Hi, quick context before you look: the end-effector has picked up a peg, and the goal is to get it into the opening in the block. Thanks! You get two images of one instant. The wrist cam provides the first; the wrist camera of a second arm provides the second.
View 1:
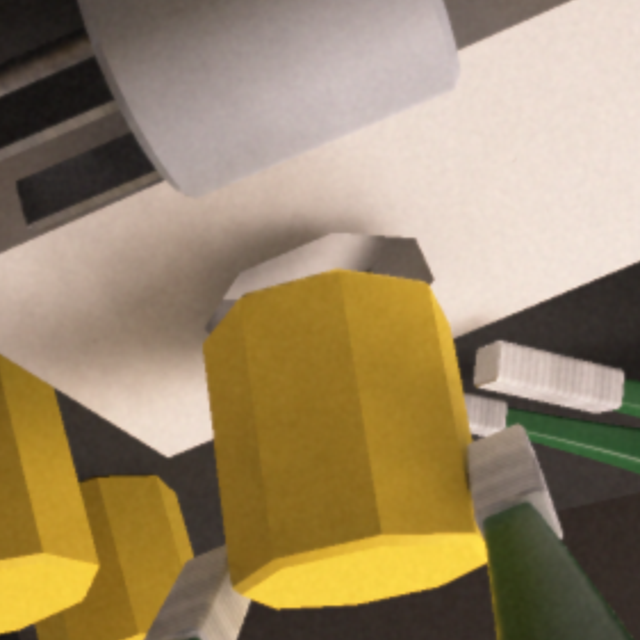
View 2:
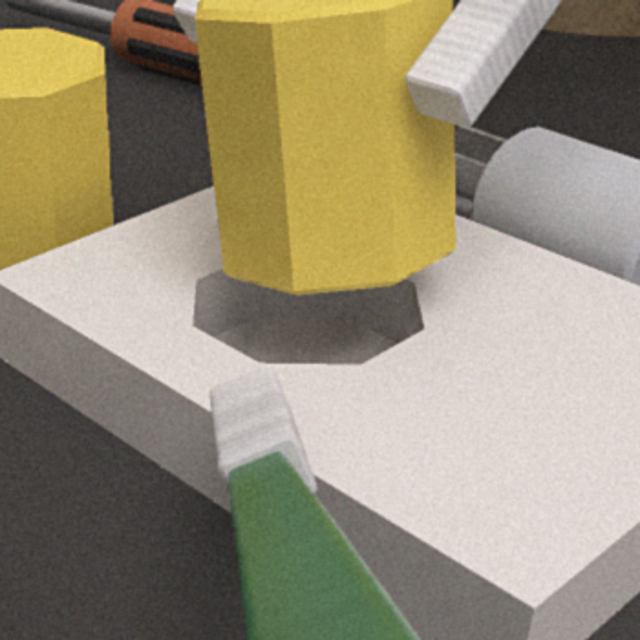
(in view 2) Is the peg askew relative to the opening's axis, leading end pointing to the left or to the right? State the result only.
right

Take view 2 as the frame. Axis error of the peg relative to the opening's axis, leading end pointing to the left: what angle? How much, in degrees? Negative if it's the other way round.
-7

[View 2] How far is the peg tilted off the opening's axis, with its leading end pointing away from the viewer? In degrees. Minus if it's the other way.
-7

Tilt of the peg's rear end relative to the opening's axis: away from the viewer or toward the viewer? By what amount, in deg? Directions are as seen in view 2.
7 degrees away

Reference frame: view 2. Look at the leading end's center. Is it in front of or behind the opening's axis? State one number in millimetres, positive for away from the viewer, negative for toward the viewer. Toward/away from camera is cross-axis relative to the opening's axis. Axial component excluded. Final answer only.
4

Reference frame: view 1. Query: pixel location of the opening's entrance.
[323, 303]

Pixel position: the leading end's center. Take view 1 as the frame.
[328, 327]

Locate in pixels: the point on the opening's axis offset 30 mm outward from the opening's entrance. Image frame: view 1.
[379, 463]

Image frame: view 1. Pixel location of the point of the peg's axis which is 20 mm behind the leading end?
[346, 444]

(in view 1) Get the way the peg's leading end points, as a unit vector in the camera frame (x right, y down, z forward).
[-0.17, -0.95, 0.28]

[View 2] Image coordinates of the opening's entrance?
[306, 303]

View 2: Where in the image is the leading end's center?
[335, 251]

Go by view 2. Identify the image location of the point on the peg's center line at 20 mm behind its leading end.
[327, 130]

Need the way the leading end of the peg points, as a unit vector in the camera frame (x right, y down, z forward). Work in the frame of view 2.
[0.12, 0.87, 0.48]

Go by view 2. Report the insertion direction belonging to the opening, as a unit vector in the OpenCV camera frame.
[0.01, 0.81, 0.59]

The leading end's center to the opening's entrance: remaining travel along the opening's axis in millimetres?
8 mm

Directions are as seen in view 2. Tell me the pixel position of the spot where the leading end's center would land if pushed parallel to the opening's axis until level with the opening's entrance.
[333, 292]

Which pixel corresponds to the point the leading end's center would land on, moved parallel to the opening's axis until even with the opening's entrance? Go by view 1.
[314, 287]

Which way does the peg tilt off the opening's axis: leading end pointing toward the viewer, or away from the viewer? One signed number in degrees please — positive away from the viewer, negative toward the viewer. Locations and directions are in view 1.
-1
